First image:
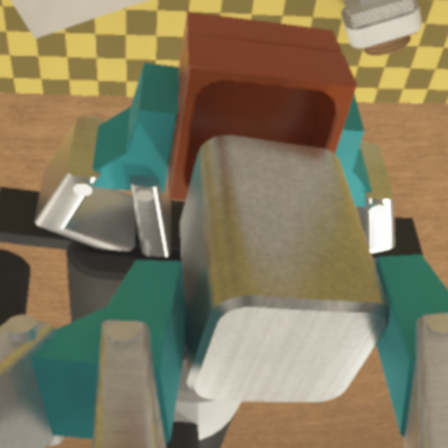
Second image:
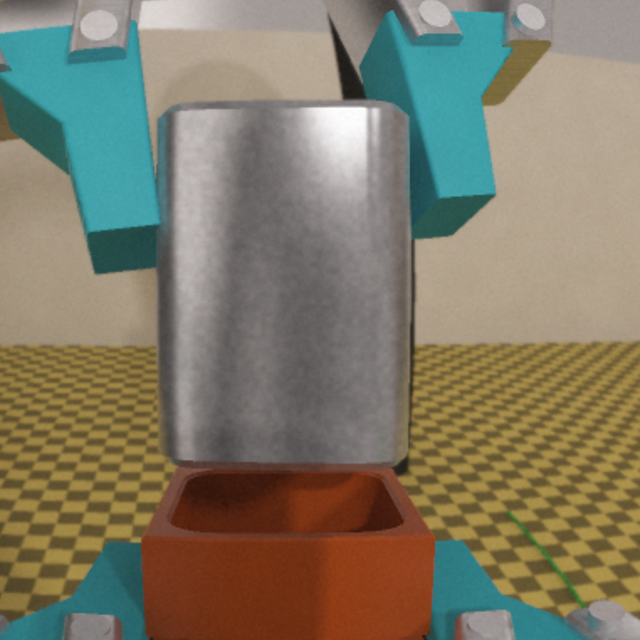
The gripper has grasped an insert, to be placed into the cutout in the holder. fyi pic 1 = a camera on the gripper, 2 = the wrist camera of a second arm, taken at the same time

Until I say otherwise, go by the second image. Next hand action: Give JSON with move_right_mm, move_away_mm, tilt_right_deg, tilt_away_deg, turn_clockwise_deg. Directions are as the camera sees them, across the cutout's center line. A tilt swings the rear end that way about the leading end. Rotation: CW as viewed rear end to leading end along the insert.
{"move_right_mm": 0.0, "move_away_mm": 5.9, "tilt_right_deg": 0, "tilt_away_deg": 0, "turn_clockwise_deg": -4}
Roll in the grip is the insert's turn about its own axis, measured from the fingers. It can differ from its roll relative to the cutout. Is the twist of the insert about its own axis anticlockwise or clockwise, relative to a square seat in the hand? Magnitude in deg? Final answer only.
16.1° clockwise
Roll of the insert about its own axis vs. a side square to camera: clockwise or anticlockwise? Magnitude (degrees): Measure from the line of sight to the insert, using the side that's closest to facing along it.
2.8° clockwise
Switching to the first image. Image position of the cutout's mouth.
[259, 145]
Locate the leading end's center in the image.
[258, 194]
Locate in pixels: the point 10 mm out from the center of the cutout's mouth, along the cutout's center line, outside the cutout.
[264, 176]
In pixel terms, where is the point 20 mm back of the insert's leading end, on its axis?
[270, 266]
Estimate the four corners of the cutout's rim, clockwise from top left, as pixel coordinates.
[199, 78], [342, 94], [309, 201], [181, 192]
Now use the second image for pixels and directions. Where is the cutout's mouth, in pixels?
[285, 497]
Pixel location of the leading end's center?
[286, 444]
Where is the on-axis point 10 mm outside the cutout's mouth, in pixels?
[286, 426]
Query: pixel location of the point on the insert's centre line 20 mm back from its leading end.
[286, 287]
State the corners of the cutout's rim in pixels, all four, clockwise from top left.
[190, 469], [377, 469], [410, 529], [164, 530]
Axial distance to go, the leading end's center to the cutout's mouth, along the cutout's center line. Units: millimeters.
8.8 mm
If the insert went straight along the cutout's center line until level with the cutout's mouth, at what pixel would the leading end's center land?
[286, 509]
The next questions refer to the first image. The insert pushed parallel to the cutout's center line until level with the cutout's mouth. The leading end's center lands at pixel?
[253, 167]
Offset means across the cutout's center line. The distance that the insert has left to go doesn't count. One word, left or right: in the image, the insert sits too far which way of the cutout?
left
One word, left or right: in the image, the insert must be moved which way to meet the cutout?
right
